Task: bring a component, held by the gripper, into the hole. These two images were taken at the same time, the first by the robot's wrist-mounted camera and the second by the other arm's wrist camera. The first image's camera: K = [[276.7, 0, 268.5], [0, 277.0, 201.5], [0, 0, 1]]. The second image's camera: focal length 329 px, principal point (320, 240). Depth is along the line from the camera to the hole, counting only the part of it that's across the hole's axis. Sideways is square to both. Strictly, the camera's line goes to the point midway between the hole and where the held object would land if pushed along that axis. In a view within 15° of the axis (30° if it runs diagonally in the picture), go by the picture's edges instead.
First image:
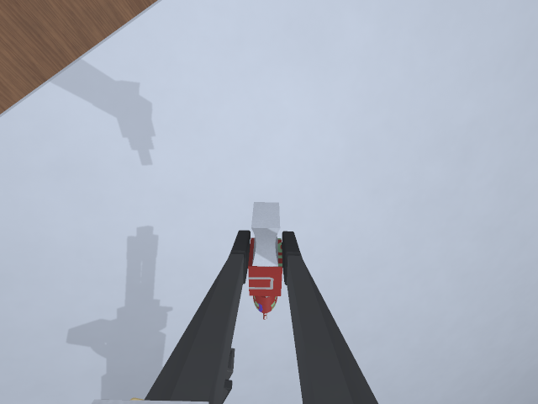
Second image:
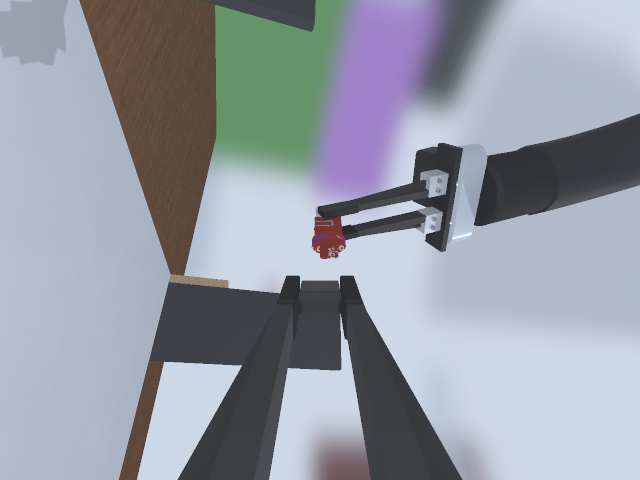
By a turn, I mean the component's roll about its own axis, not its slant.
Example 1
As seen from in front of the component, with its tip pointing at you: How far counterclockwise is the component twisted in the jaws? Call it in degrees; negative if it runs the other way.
0.0
